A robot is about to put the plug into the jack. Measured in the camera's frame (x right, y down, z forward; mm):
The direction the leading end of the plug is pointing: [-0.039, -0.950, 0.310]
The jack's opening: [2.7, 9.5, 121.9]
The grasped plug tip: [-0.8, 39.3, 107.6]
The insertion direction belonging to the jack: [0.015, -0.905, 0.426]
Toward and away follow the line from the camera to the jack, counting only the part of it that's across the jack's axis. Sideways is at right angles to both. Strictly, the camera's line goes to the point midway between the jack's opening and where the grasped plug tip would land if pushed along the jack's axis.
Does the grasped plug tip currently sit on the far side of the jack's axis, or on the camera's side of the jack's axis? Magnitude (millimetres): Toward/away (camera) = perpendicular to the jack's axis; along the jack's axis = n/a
camera's side, 0.3 mm

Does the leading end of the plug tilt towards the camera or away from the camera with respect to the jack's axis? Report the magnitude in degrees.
towards, 7°

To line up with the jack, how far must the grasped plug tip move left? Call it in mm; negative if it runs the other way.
-3.0

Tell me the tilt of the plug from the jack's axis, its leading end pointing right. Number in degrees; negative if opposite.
-3
